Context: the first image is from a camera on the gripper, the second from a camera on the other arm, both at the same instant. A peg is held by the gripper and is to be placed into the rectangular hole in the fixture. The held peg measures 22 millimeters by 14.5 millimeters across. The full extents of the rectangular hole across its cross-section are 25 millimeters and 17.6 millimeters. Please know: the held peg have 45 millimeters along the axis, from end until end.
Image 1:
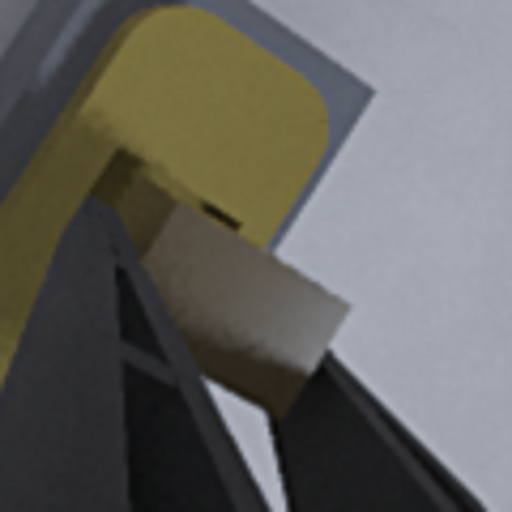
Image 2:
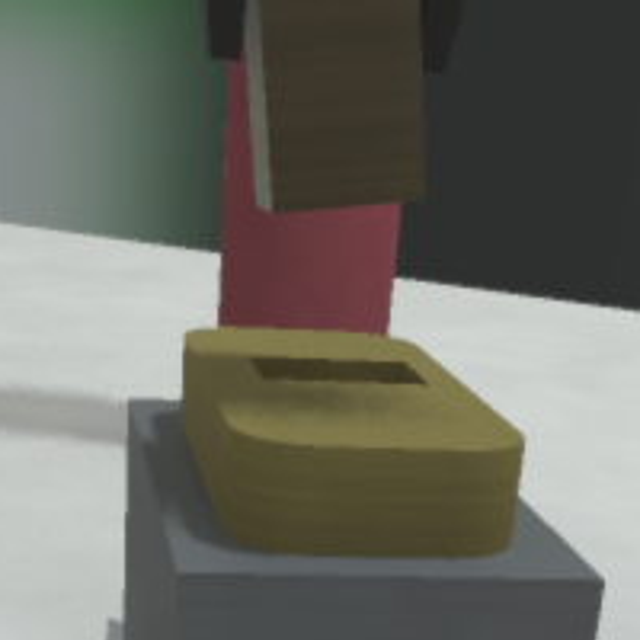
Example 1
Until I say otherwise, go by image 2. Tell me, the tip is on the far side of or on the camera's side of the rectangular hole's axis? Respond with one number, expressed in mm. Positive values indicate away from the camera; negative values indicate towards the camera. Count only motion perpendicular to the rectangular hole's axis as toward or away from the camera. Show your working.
Image 2: tip at (338, 202), rectangular hole at (336, 370)
Image 1: tip at (178, 255), rectangular hole at (152, 230)
Let g be the gap along the axis, d the offset away from image 2's camera, and s the offset to the right in image 2
s ≈ -1.5 mm
In image 2 it looks 23.2 mm out along the axis: 0.98 g + 0.18 d = 23.2
In image 1 it looks 0.2 mm across the axis (down is positive): -1.0 d + 0.01 s = 0.2
Solving: g = 23.7 mm, d = -0.2 mm
Answer: -0.2

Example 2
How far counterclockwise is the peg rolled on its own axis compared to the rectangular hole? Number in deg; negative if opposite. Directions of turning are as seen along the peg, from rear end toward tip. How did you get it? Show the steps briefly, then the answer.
Across its tip, its midline runs from (264, 209) to (412, 195)
Matched to the rectangular hole, that would run from (263, 208) to (413, 195)
So it's rolled about 2° counterclockwise
Answer: 2

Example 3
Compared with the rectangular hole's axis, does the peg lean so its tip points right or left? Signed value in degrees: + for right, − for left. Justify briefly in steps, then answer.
Tip at (338, 202)
20 mm back along its center line: (331, 48)
If it were straight, that would be at (350, 48)
The difference has a component of 18.7 px left
At about 7.19 px/mm, that's 18.7 / 7.19 = 2.6 mm
Its rear end leans asin(2.6 / 20) = 7° that way, so its tip points right
Answer: 7
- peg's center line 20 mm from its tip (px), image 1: (197, 277)
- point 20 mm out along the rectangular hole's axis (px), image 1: (180, 256)
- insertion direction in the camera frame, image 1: [-0.13, -0.02, 0.99]
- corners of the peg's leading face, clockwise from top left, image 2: (256, 204), (400, 191), (425, 200), (272, 214)
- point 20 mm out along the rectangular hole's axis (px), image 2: (347, 229)
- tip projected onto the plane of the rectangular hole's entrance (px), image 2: (326, 369)
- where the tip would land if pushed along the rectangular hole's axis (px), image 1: (145, 224)

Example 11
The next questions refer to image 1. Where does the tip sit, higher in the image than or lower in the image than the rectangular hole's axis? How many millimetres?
0.9 mm higher

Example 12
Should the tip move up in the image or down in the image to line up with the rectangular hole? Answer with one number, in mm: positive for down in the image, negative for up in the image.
0.9

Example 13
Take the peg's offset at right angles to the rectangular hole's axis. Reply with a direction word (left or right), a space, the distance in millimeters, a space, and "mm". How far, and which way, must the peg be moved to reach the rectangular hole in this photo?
right 1.3 mm

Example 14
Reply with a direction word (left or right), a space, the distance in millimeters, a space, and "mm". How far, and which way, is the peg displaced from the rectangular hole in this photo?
left 1.3 mm
